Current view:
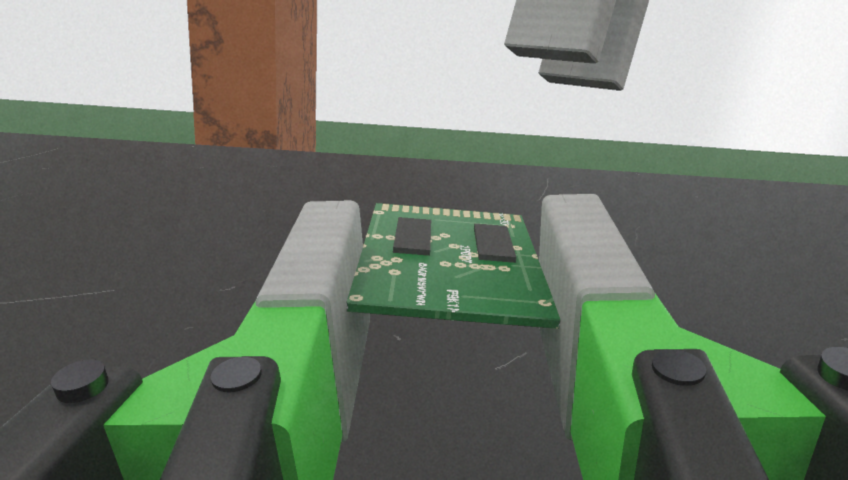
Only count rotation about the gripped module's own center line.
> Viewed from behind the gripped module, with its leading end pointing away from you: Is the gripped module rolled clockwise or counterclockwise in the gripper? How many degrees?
Clockwise, 7°

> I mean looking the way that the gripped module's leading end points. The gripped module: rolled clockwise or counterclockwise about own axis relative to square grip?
Clockwise

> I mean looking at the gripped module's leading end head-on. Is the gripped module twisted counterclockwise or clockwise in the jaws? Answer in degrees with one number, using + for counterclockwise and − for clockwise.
7

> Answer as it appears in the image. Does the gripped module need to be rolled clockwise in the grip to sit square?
No

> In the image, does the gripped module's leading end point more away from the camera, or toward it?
Away
